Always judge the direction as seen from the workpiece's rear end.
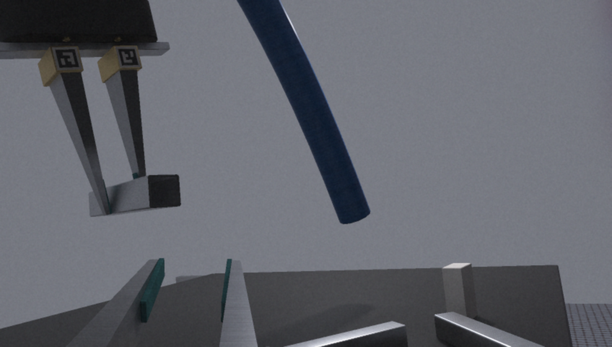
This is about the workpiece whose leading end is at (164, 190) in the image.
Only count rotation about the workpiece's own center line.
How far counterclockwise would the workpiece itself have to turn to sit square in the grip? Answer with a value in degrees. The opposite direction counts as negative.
-10
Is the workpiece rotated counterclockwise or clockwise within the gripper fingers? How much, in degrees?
10° counterclockwise
